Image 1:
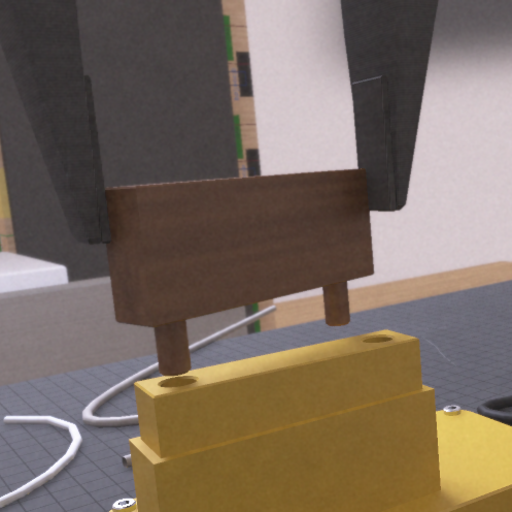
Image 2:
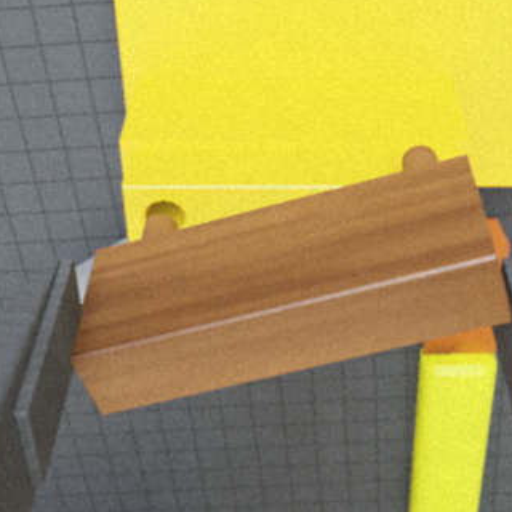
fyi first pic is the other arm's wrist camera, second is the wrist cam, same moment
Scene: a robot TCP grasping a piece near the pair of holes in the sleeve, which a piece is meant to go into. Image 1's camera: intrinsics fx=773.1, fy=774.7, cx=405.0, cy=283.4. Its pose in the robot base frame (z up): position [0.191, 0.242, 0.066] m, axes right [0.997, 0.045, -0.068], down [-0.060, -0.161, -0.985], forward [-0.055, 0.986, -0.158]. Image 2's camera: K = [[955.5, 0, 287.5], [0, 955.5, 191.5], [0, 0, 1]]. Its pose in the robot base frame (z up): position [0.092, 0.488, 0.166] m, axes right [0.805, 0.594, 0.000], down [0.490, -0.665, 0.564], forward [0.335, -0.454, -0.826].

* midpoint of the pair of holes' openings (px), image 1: (285, 358)
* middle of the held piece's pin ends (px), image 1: (265, 345)
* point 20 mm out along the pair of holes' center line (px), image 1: (277, 268)
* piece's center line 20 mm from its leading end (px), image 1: (256, 258)
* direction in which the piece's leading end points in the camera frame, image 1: [0.07, 0.99, 0.16]
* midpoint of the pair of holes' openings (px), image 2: (295, 218)
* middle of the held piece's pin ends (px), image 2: (287, 193)
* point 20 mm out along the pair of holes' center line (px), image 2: (296, 289)
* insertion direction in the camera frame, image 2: [0.00, -0.56, 0.83]
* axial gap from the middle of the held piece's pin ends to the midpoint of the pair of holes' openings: 2.0 mm
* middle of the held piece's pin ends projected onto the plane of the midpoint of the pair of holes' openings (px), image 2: (287, 187)
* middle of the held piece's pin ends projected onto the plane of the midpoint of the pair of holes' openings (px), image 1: (266, 354)
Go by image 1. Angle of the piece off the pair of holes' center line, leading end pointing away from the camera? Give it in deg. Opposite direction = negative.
0
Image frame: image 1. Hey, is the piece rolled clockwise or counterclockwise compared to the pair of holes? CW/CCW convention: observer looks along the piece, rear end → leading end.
counterclockwise
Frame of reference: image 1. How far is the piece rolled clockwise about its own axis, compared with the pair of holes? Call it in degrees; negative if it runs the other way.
-18
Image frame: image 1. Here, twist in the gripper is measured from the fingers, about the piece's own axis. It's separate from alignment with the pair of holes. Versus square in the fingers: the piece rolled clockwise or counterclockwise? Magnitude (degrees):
18° counterclockwise
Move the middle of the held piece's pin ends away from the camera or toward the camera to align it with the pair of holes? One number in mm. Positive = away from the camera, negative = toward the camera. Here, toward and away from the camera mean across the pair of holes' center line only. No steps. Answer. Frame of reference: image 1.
-5.8
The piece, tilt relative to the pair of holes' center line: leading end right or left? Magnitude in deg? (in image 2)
0°
